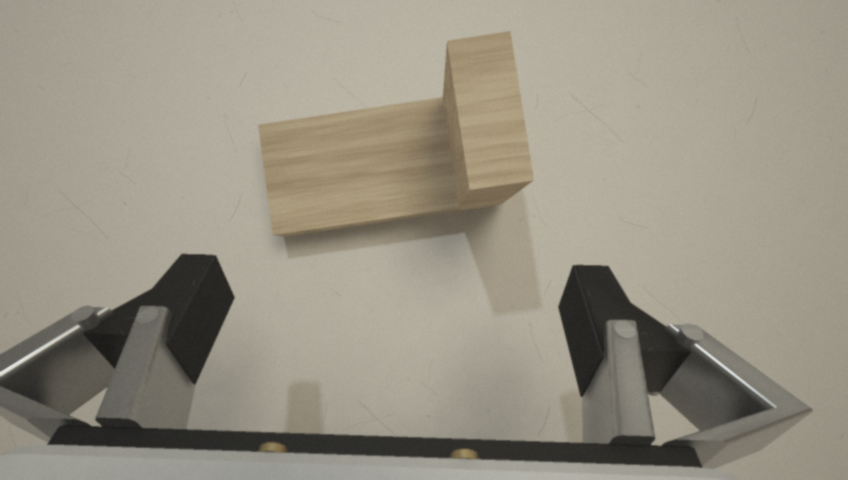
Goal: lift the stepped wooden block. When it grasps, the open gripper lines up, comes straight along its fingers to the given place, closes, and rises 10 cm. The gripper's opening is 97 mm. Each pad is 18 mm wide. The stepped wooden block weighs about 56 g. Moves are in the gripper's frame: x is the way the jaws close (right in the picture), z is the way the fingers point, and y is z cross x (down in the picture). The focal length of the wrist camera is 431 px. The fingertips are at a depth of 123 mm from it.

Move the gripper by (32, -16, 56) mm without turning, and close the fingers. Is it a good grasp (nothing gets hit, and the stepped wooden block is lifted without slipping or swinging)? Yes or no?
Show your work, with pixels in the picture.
Open fingertips: (359, 134) and (633, 140)
Their height above the table: 32 mm
Way in: clear.
The fingers overlap it by 35 mm from their tips.
Width at the pads: 23 mm
Once gripped, the pads press on it head-on.
Weight: about 56 g
Center of mass: (419, 153)
The pads can hold that.
Answer: Yes

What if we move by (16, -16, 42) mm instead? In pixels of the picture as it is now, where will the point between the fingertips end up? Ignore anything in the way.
(449, 155)

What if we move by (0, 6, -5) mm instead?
(393, 309)
